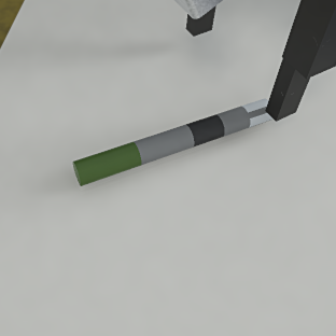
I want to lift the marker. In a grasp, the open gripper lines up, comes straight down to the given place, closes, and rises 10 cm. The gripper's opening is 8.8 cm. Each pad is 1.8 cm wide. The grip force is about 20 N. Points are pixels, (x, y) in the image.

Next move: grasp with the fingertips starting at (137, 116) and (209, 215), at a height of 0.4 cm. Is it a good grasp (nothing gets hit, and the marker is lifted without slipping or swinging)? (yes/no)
yes
